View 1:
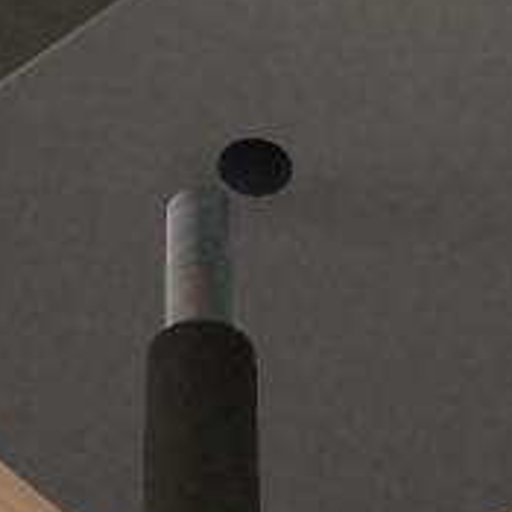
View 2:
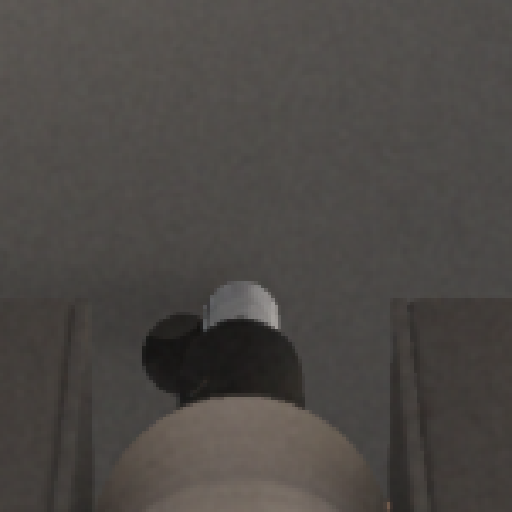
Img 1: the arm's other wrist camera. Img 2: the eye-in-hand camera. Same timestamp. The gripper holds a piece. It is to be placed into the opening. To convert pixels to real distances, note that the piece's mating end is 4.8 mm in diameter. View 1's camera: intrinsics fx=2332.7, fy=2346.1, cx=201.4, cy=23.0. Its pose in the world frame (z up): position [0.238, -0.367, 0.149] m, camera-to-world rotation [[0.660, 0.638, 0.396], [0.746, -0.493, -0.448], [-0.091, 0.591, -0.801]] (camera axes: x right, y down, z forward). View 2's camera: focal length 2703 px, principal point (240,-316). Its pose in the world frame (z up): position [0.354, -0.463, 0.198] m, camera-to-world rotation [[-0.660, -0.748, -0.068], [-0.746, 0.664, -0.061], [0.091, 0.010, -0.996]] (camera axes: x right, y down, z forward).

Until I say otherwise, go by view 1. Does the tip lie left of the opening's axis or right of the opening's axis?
Left
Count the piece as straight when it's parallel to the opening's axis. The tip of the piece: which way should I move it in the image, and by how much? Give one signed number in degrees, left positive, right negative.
-5°
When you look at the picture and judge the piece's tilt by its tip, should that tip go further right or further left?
The tip should go further right.
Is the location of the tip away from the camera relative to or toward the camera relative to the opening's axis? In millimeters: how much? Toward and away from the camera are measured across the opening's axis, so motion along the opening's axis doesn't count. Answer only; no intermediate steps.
Away, 3 mm
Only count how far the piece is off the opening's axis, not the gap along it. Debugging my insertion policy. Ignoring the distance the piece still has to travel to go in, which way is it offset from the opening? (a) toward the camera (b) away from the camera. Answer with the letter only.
b
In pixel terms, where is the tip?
(201,211)
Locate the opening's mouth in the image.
(255,167)
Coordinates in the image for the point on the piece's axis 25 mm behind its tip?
(201,480)
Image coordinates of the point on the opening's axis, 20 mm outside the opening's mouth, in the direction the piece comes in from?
(232,371)
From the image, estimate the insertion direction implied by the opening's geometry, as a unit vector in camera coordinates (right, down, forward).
[0.09, -0.59, 0.80]
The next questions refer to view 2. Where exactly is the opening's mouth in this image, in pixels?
(182,354)
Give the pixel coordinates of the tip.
(241,317)
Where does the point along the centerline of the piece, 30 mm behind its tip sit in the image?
(241,456)
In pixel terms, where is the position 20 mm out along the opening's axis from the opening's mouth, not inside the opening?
(207,444)
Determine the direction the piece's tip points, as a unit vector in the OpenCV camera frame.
[0.00, -0.01, 1.00]
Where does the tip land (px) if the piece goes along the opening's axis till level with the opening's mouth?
(238,311)
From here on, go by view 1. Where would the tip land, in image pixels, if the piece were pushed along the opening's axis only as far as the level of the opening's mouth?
(203,194)
